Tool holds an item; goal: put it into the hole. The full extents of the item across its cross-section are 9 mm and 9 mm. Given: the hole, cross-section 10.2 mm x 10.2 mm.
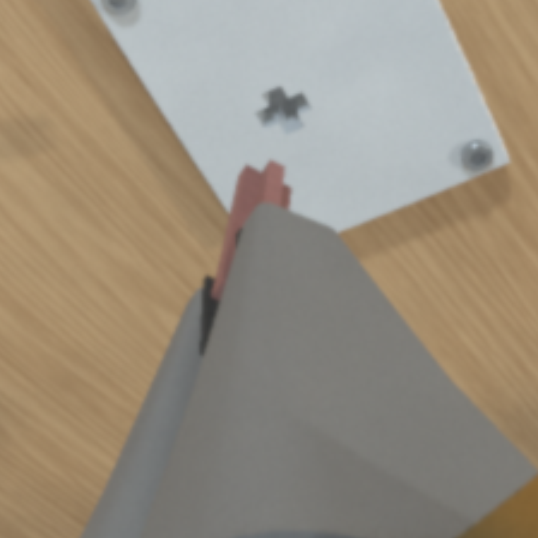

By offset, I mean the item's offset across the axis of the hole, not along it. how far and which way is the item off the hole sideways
2.7 mm left
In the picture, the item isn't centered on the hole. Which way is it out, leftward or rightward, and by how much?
Leftward, 2.7 mm
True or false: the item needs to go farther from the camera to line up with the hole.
False
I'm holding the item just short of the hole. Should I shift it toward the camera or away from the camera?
I should shift it toward the camera.
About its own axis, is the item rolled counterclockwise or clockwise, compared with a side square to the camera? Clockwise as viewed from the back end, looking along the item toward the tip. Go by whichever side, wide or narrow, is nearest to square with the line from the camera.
Clockwise
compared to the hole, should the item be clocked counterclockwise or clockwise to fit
clockwise
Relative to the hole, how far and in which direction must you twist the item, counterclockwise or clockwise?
Twist it 34° clockwise.
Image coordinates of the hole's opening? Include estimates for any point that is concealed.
(283, 110)
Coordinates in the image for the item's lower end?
(264, 182)
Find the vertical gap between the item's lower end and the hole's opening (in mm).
22.2 mm
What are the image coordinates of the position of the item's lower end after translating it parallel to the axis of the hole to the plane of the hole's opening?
(268, 116)
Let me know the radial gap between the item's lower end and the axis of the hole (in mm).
3.0 mm
